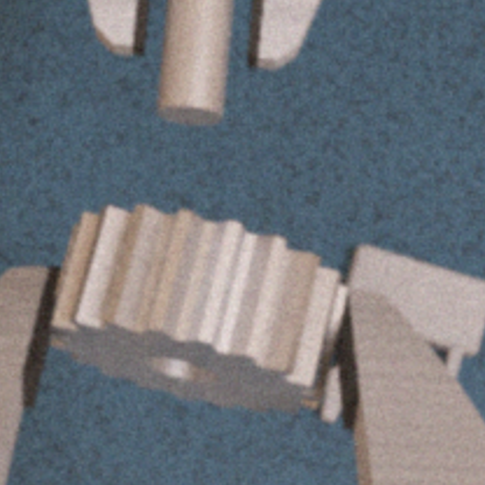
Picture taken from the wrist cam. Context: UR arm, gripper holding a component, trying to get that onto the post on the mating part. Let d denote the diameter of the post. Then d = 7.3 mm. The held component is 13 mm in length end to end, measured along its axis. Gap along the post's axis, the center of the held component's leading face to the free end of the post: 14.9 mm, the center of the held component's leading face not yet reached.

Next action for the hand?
Swing the component's tail end 9.0 degrees right and 5.9 degrees to the far side, pivoting on its leading end. Shift the component 4 mm left and 5 mm to the near side. Then slide it straight on.
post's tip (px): [189, 115]
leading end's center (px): [211, 260]
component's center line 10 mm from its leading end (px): [189, 345]
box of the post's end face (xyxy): [156, 105, 222, 124]
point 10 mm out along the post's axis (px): [181, 204]
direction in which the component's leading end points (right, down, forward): [0.23, -0.93, 0.29]
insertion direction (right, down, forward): [0.08, -0.98, 0.19]
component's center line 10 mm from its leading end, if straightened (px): [202, 349]
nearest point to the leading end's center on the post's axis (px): [177, 248]
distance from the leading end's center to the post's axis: 7 mm
